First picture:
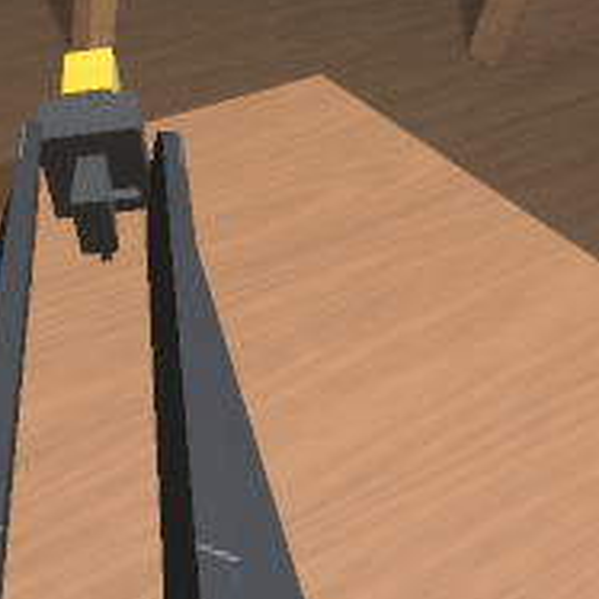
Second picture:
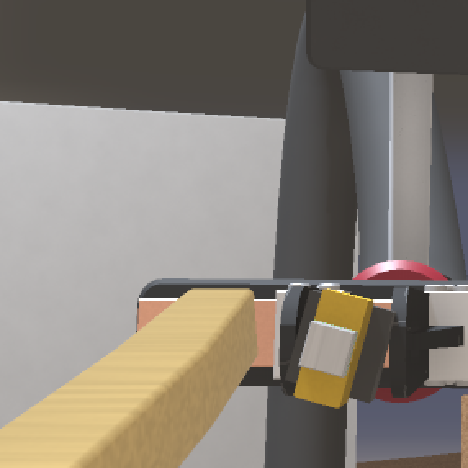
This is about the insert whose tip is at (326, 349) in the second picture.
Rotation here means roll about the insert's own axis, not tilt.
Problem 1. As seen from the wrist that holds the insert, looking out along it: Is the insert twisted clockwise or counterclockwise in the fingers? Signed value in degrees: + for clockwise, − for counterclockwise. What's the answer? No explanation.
-14
